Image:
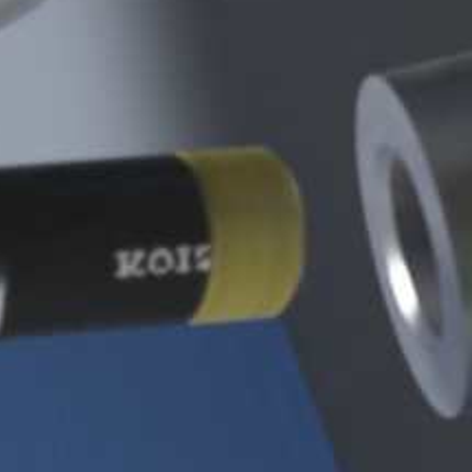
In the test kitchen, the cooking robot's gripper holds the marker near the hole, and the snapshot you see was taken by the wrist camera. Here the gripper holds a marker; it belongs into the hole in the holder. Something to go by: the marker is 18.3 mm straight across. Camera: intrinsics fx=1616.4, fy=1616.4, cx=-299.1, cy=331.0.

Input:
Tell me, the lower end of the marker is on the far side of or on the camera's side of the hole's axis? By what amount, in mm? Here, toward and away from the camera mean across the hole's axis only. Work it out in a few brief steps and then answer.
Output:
Leading end at [269, 231], hole at [407, 246]
Gap along the axis ≈ 12.9 mm
Pushed straight in, it lands at [395, 203]
Its miss has a component of 2.1 px away from the camera
Scale that way ≈ 2.07 px/mm
Offset = 2.1 / 2.07 = 1.0 mm
Final answer: Far side, 1.0 mm

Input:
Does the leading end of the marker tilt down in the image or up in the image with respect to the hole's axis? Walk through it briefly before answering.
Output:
Leading end at [269, 231]
20 mm back along its center line: [88, 246]
If it were straight, that would be at [82, 273]
The difference has a component of 23.5 px up in the image
At about 9.27 px/mm, that's 23.5 / 9.27 = 2.5 mm
Its back end leans asin(2.5 / 20) = 7° that way, so its leading end points down in the image
Final answer: Down

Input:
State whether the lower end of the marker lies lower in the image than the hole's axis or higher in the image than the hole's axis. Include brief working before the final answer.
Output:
Leading end at [269, 231], hole at [407, 246]
Gap along the axis ≈ 12.9 mm
Pushed straight in, it lands at [395, 203]
Its miss has a component of 44.8 px up in the image
Scale that way ≈ 9.52 px/mm
Offset = 44.8 / 9.52 = 4.7 mm
Final answer: Higher

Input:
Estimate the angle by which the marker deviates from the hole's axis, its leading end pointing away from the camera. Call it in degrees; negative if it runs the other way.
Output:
18

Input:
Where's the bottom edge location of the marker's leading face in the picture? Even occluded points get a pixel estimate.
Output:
[277, 306]

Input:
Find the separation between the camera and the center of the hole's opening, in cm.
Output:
18.5 cm

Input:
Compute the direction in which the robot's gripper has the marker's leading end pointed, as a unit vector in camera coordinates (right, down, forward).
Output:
[0.99, -0.08, 0.10]
